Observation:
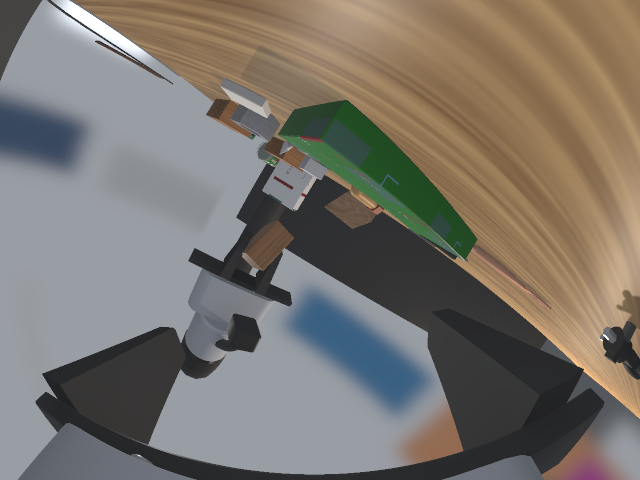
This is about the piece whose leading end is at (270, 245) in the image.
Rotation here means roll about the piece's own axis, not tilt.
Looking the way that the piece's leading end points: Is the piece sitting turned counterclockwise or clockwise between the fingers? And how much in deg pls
19 degrees counterclockwise
